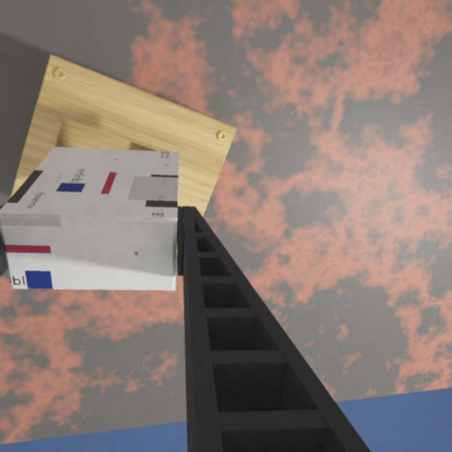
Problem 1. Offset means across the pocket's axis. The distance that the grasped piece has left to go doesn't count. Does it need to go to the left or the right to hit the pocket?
left

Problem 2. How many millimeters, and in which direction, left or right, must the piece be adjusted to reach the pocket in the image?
3.3 mm, left

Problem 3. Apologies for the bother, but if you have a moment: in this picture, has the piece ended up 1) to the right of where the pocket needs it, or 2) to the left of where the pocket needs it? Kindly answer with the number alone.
1

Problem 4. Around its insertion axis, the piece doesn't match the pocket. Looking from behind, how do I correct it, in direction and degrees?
Clockwise by 19°

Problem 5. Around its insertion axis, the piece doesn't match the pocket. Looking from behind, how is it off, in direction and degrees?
Counter-clockwise by 19°

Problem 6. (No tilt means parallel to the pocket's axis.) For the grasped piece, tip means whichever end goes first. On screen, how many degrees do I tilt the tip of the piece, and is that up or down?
7°, down

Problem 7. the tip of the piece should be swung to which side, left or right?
left

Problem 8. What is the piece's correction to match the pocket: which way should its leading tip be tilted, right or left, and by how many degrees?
Left, 10 degrees

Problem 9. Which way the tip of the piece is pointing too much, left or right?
It points too much to the right.
